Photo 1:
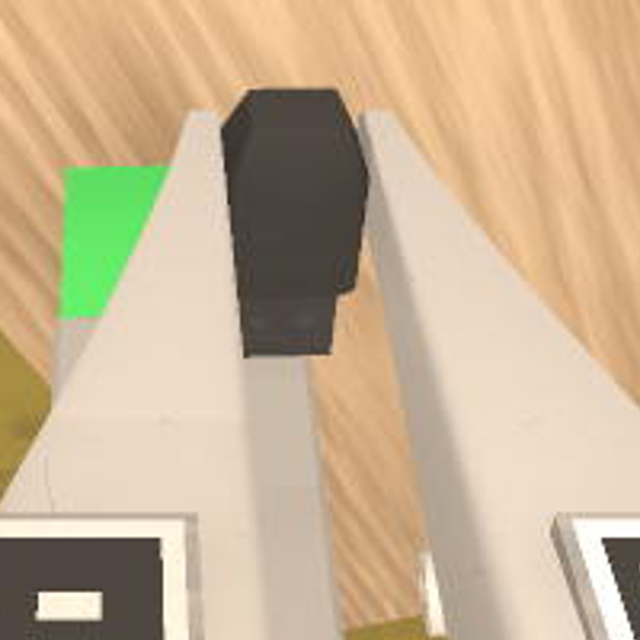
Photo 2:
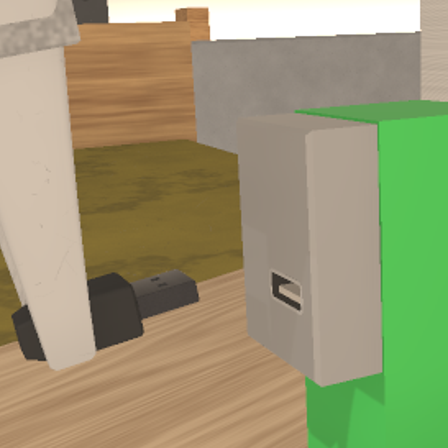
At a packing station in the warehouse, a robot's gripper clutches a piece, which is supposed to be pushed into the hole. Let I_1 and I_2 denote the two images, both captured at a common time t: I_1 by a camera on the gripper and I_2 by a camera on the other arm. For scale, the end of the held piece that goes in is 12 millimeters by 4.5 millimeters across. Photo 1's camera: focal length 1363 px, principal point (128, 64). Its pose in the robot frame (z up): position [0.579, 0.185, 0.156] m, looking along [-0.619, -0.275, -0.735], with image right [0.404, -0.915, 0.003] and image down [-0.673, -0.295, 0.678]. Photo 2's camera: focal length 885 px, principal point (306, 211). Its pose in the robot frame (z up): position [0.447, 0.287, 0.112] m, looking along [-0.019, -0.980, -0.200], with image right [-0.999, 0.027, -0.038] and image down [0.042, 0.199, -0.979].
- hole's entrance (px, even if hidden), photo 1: (144, 416)
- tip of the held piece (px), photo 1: (275, 343)
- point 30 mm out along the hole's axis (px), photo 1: (136, 258)
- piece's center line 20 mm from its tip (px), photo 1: (287, 209)
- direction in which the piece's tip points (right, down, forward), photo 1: [0.00, 0.83, 0.56]
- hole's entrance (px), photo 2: (285, 290)
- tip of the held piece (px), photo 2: (188, 284)
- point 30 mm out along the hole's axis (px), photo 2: (132, 319)
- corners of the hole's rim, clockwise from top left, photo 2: (271, 271), (300, 285), (301, 311), (272, 295)
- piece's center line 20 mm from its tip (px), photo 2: (89, 315)
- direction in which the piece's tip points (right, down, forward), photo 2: [0.89, -0.26, 0.38]
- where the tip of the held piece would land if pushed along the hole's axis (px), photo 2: (252, 273)
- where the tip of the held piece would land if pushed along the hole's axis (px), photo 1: (271, 412)
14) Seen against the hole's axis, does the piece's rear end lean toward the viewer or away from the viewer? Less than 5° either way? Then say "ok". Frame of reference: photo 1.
away
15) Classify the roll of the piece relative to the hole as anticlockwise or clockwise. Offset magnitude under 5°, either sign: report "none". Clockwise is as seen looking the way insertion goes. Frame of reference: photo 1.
none
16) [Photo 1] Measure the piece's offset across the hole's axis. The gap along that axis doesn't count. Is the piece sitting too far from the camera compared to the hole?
Yes
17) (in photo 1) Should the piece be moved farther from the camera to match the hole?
No
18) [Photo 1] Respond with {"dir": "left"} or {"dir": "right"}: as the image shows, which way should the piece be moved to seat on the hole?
{"dir": "left"}
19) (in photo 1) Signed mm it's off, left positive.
-15.4 mm
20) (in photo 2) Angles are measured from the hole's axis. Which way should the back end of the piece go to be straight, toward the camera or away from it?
Toward the camera, by 5°.
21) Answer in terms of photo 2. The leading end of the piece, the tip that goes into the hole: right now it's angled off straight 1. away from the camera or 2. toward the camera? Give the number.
2
